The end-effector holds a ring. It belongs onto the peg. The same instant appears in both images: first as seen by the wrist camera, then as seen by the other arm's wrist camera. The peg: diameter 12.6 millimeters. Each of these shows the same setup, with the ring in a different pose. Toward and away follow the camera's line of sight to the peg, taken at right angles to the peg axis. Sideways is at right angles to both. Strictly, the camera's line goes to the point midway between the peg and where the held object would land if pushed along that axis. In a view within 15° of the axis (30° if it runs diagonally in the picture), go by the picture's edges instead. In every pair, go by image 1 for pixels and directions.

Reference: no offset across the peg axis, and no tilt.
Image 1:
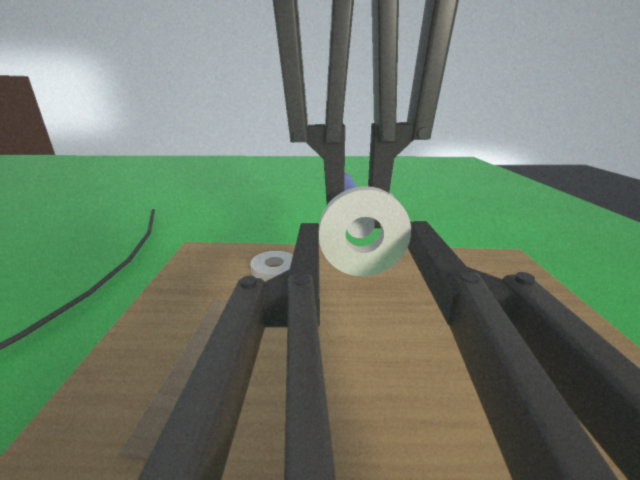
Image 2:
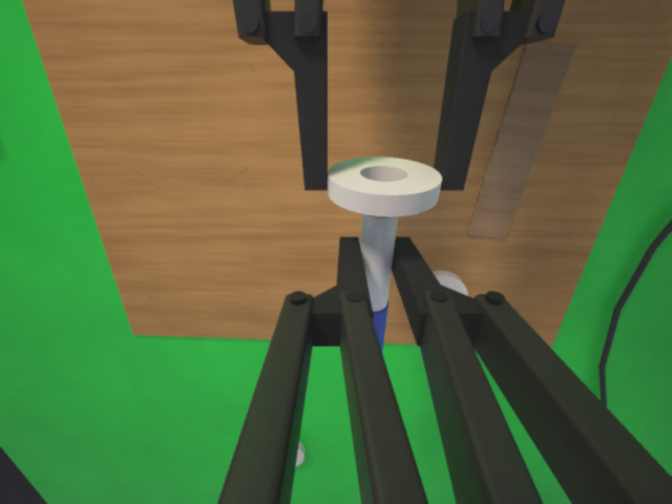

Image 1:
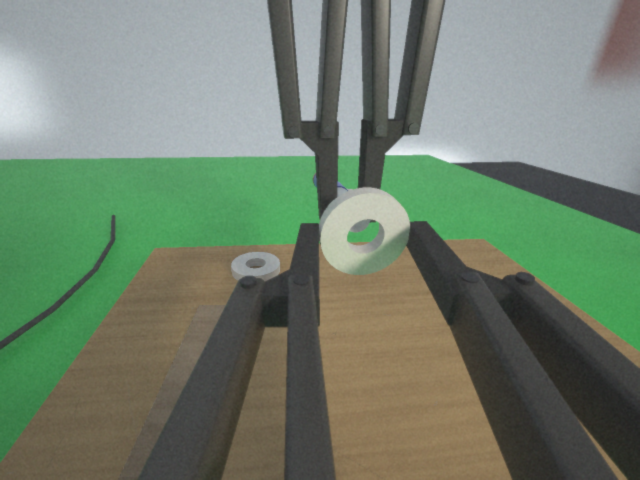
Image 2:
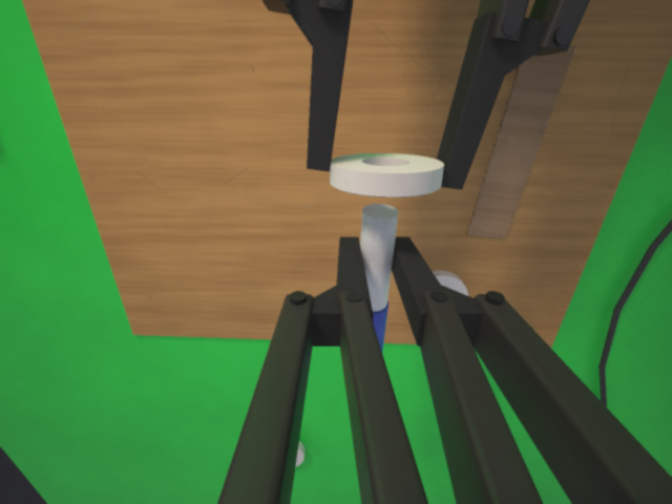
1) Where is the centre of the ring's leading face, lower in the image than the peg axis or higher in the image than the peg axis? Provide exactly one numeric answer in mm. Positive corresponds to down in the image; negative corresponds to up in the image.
+1.4
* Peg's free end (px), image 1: (356, 219)

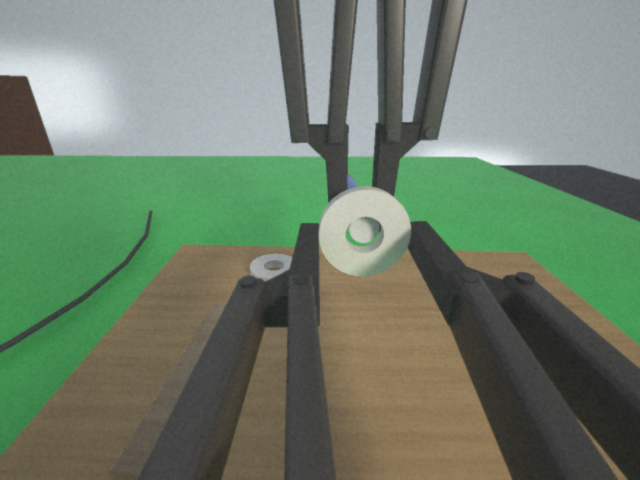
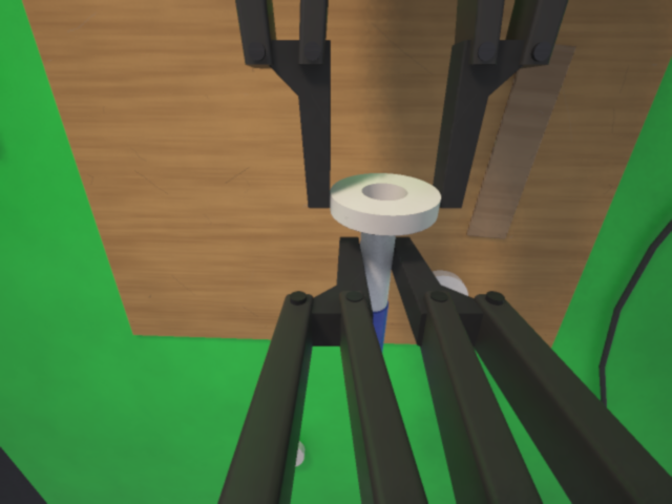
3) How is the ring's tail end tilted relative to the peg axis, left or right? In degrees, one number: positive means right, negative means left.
0
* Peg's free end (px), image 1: (364, 229)
